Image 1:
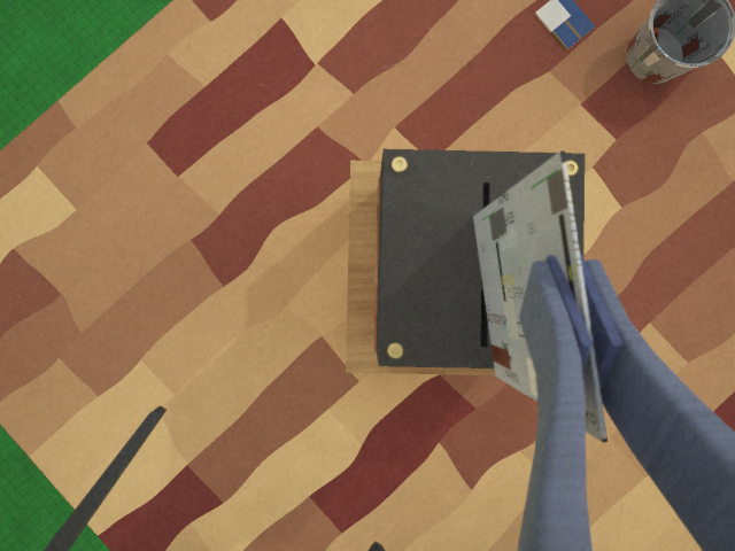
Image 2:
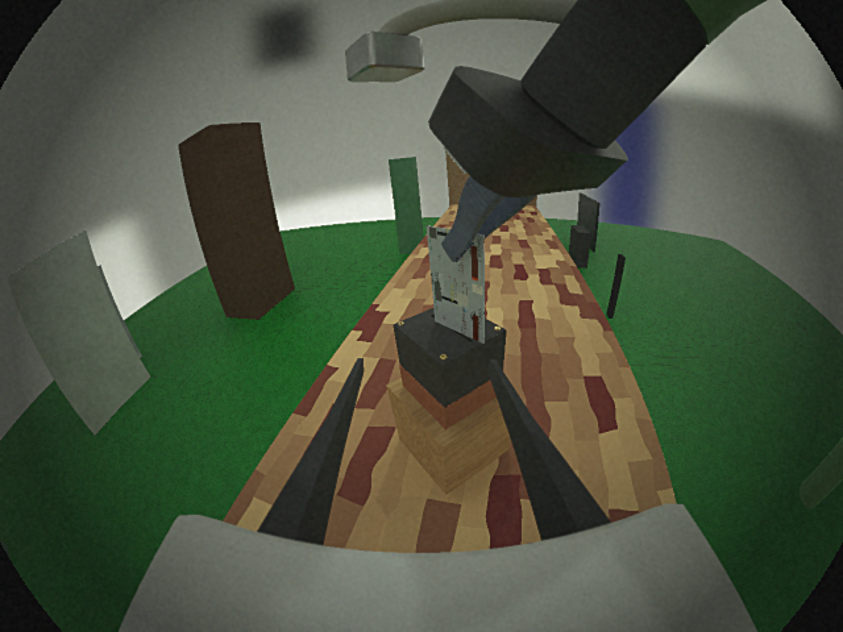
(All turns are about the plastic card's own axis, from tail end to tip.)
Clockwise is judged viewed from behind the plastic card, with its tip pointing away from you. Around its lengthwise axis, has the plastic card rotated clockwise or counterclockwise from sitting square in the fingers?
counterclockwise
